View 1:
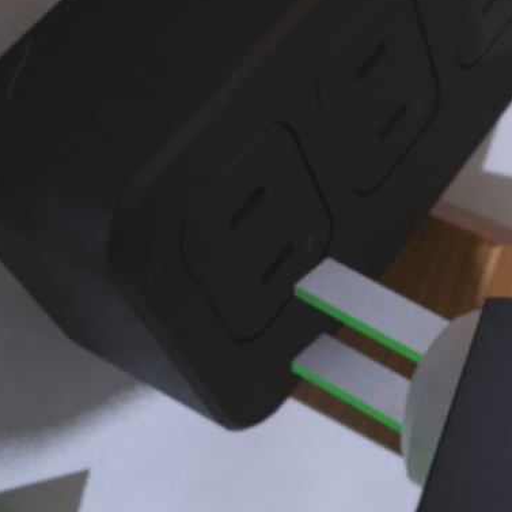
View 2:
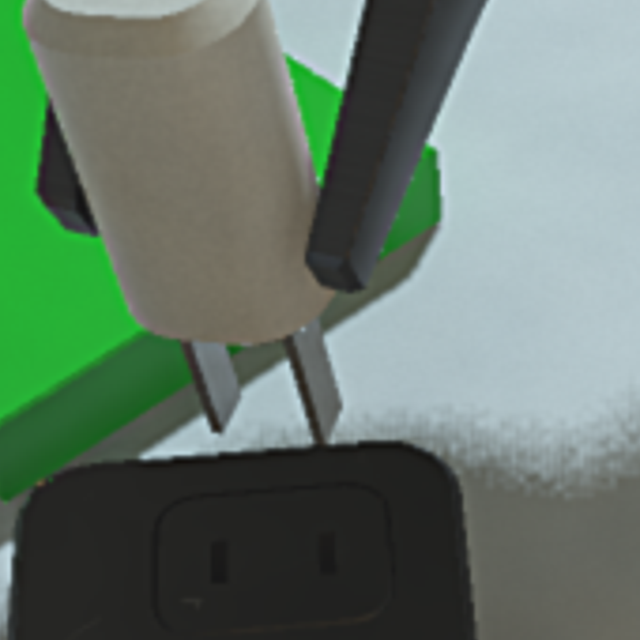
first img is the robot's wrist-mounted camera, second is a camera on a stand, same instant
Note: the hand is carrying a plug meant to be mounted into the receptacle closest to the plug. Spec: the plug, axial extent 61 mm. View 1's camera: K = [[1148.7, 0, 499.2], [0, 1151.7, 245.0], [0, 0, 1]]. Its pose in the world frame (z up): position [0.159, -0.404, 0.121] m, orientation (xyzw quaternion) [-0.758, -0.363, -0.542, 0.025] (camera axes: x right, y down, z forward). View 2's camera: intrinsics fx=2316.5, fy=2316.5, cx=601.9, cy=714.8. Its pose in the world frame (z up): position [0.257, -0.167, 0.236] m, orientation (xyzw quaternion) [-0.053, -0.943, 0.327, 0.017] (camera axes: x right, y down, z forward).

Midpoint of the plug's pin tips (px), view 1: (307, 313)
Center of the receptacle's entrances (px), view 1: (262, 236)
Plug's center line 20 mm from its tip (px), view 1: (444, 389)
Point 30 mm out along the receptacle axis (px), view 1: (450, 324)
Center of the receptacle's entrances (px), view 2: (273, 557)
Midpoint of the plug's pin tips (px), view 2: (278, 422)
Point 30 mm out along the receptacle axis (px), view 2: (241, 371)
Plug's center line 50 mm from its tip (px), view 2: (164, 64)
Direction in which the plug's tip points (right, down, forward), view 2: [0.12, 0.61, 0.79]
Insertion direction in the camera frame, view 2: [0.00, 0.62, 0.79]
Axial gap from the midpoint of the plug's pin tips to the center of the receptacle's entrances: 0.0145 m
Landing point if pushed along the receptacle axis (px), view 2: (291, 508)
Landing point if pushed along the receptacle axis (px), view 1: (219, 270)
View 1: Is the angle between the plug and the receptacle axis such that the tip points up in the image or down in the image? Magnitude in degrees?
Up, 2.6°
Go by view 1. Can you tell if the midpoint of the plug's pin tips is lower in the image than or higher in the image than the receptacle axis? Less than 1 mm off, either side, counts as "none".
Lower
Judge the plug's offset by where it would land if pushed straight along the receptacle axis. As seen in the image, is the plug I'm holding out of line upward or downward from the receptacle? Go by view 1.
downward
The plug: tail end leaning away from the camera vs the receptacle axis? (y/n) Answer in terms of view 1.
Yes
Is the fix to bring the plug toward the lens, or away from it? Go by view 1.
Away from the lens, 5.1 mm.
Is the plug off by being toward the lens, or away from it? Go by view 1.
Toward the lens, 5.1 mm.
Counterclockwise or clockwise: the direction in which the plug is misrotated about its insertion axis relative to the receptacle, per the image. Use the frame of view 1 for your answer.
clockwise
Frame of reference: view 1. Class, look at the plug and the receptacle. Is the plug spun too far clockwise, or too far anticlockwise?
clockwise
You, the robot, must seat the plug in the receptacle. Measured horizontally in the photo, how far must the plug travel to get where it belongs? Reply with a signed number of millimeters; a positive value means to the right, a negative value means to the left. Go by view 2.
-3.1 mm
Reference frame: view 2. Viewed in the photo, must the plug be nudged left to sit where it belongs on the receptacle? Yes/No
Yes
